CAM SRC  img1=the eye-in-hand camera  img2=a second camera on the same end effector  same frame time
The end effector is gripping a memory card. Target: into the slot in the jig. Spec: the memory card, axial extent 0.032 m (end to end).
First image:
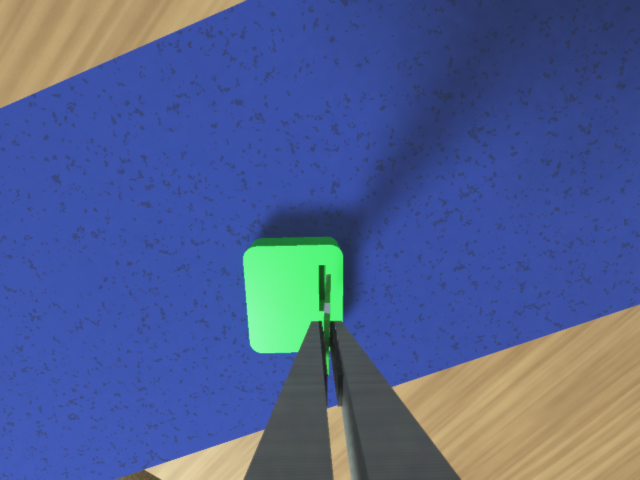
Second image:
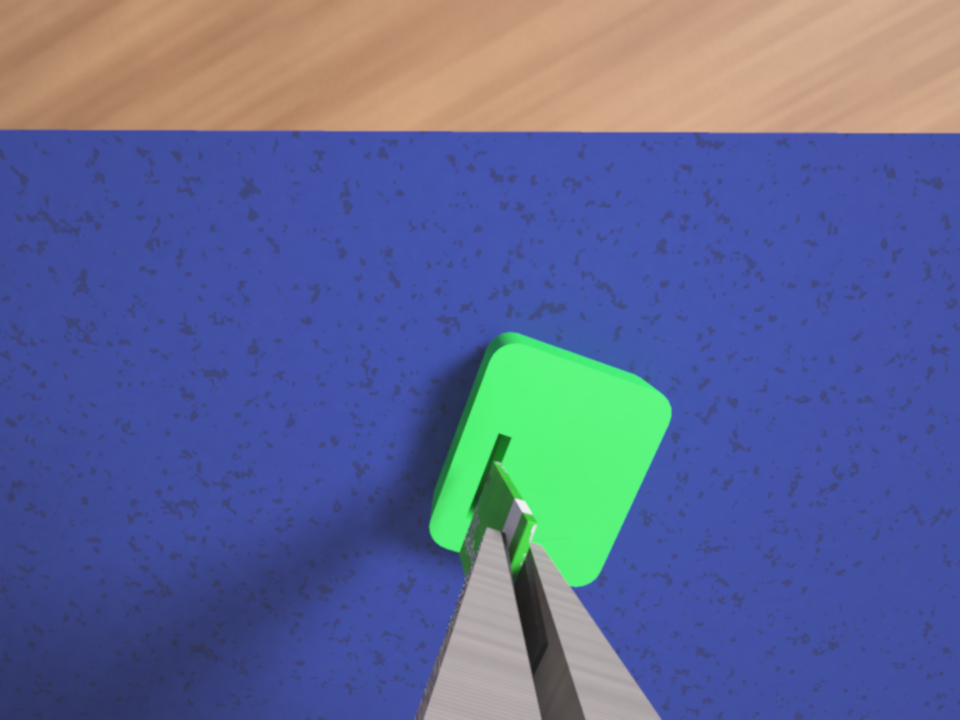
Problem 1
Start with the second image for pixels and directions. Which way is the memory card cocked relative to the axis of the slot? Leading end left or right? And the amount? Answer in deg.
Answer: 8.2° left
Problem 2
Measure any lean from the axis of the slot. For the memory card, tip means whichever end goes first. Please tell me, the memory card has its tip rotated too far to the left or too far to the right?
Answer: Too far to the left.
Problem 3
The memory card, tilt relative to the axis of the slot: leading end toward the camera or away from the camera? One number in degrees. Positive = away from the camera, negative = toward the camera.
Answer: 3.8
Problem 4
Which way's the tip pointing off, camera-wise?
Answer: Away from the camera.
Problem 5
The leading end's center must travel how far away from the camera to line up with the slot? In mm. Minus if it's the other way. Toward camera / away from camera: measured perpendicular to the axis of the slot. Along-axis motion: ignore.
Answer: -1.1
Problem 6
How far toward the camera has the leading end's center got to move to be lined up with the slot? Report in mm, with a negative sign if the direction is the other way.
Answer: 1.1
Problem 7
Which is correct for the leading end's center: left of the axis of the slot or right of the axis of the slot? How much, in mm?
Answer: 2.7 mm left
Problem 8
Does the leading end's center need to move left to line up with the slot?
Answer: No
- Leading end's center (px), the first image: (328, 296)
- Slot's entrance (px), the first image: (322, 288)
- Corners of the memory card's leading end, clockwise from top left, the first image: (326, 273), (331, 273), (330, 318), (325, 318)
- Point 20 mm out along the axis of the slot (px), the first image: (325, 308)
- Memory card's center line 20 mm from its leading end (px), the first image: (327, 325)
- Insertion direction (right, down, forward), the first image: [-0.02, -0.23, 0.97]
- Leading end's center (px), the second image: (479, 507)
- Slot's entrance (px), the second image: (488, 478)
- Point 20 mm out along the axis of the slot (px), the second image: (492, 517)
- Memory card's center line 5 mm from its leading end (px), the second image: (483, 517)
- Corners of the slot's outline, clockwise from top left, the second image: (498, 432), (512, 437), (478, 521), (465, 517)
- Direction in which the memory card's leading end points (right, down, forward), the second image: [-0.16, -0.15, 0.98]
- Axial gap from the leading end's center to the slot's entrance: 13.2 mm
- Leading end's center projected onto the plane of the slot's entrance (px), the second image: (478, 482)
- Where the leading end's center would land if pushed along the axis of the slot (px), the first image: (326, 284)
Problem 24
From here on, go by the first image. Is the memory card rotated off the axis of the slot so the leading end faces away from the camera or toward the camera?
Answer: Toward
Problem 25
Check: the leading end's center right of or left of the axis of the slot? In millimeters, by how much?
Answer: 2.3 mm right
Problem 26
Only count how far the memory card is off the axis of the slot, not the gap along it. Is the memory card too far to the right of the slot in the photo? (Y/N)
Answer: Y
